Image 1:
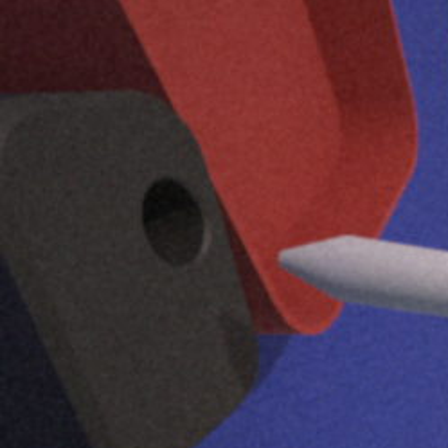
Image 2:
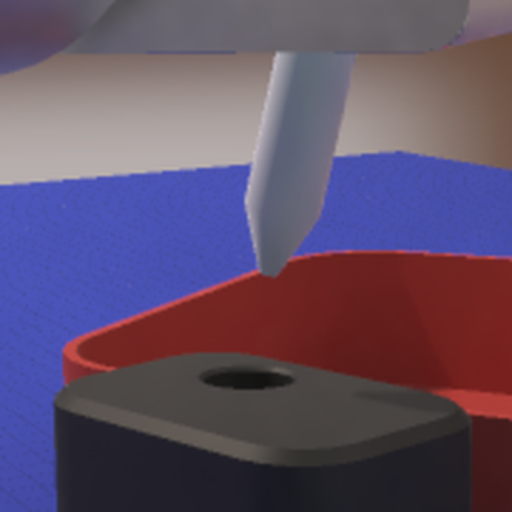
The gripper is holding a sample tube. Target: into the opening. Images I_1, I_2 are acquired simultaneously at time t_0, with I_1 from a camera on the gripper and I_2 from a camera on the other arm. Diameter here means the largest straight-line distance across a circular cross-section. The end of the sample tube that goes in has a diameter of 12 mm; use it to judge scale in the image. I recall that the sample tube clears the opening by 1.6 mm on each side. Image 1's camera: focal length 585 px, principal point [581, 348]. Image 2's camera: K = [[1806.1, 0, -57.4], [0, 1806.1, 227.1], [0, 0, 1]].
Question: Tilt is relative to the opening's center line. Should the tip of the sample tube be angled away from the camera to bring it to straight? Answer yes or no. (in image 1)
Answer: yes
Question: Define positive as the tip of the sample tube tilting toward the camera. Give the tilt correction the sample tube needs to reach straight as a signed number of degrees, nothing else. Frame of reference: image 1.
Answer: -8.6
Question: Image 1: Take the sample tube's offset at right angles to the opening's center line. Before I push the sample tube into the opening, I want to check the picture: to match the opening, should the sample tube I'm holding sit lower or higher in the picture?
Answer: higher
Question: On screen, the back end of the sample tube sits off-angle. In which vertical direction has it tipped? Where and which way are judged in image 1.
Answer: Down
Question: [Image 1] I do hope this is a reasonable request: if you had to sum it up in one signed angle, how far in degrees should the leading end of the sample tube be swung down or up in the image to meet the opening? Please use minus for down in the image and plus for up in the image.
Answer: -10.1°
